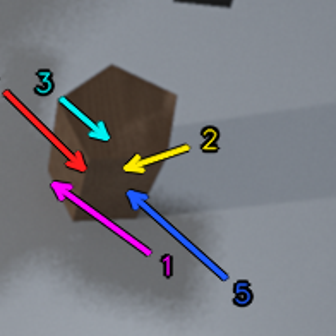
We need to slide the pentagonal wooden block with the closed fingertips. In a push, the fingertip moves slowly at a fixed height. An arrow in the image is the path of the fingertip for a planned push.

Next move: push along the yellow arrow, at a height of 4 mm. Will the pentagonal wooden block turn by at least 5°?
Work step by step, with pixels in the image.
The push goes from [186, 147] to [127, 168].
In the image, it goes mostly left.
The center of mass is at [108, 151]. Projected to the push's height, it's at [100, 176].
The push's line passes through the center of mass.
Pushing left, through the center of mass, slides it with almost no turn.
Answer: No.
